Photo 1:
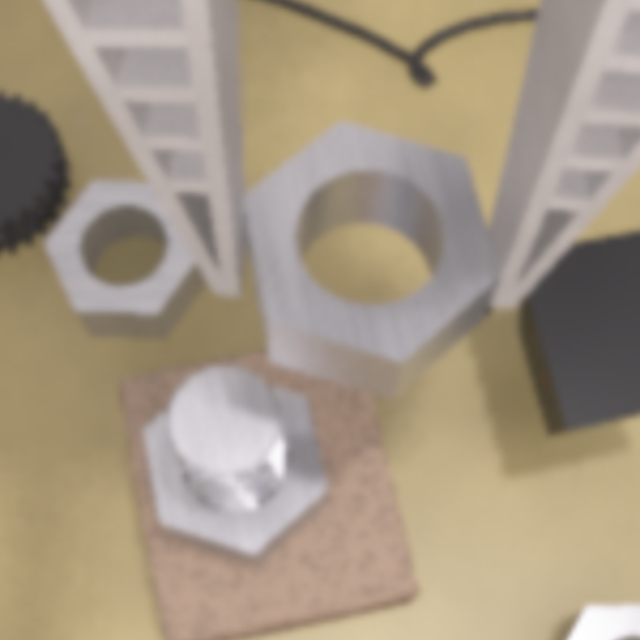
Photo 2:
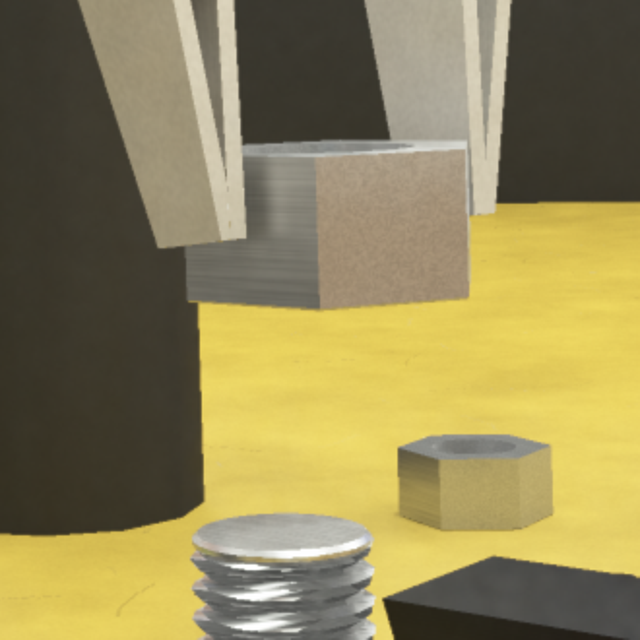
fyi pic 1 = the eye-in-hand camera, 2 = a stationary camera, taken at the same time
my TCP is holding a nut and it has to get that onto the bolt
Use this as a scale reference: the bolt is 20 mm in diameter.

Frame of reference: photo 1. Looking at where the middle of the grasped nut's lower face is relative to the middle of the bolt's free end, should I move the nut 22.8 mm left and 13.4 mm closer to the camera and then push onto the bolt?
Yes. It's already straight, so go ahead.
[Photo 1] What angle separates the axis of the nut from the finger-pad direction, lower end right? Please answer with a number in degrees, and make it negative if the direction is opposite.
0
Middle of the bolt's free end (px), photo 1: (223, 418)
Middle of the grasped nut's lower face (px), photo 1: (363, 284)
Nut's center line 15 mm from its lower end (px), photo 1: (369, 241)
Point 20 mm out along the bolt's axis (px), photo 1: (213, 381)
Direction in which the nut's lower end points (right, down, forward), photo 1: [-0.07, 0.34, 0.94]
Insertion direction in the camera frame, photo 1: [-0.07, 0.34, 0.94]
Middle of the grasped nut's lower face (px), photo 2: (332, 291)
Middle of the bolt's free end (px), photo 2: (281, 531)
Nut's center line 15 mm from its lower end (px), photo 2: (328, 164)
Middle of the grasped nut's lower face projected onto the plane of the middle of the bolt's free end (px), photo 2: (338, 482)
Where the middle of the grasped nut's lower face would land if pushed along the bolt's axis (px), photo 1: (357, 336)
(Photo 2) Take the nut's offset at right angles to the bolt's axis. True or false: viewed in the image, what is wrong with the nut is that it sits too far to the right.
True
